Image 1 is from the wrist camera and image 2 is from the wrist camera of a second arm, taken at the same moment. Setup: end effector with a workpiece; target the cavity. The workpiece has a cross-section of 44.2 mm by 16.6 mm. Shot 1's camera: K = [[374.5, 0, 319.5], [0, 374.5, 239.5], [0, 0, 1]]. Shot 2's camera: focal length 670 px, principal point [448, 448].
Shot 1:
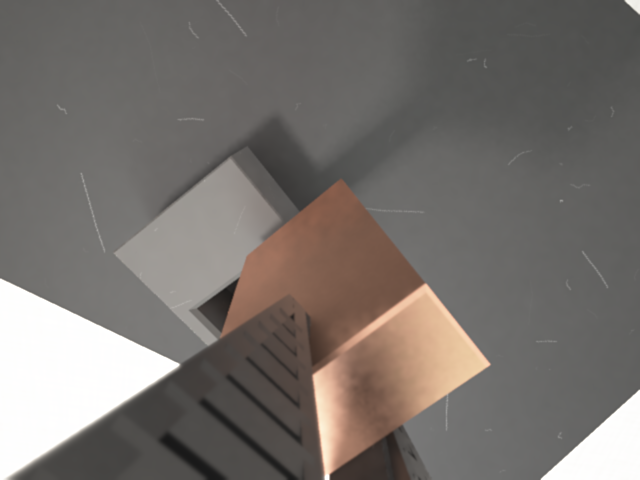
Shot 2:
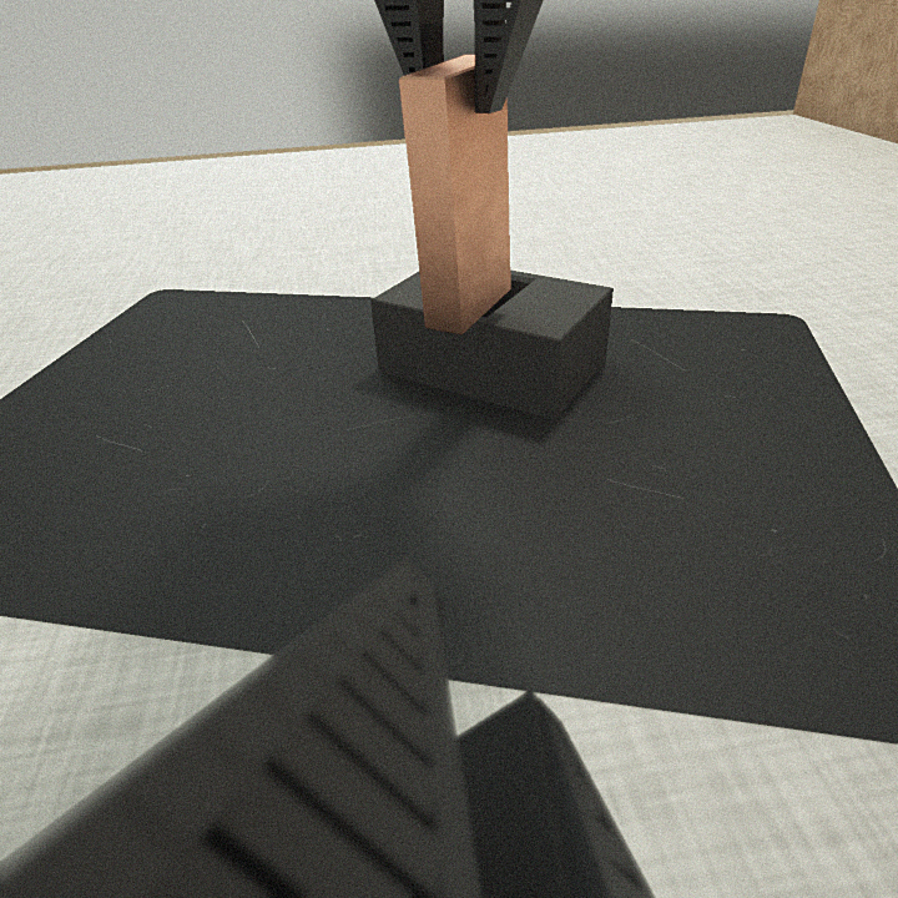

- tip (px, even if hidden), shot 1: [307, 234]
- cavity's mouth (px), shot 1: [251, 295]
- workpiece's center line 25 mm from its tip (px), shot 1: [311, 259]
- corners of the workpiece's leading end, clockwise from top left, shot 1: [249, 255], [340, 180], [366, 213], [277, 284]
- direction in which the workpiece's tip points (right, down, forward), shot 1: [-0.07, -0.31, 0.95]
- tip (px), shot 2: [469, 308]
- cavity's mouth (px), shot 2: [491, 293]
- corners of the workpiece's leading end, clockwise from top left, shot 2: [427, 328], [477, 285], [508, 290], [461, 334]
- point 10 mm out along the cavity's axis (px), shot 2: [491, 272]
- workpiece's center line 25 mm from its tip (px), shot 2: [466, 249]
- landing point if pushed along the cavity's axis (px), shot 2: [470, 326]
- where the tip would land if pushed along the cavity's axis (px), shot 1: [307, 227]
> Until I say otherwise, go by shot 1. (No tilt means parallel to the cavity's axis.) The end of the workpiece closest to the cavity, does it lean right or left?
It leans left.
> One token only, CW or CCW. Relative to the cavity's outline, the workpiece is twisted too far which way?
CCW
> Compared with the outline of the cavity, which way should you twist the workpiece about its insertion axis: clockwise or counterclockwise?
Twist it clockwise.
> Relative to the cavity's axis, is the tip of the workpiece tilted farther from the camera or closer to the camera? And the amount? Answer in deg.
2° farther
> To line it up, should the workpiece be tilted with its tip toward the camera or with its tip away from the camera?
Tilt it 2° with its tip toward the camera.
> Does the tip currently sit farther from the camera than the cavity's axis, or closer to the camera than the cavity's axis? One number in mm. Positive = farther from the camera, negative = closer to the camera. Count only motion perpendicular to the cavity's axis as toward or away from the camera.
-33.3
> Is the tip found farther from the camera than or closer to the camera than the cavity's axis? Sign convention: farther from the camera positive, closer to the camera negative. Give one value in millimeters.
-33.3
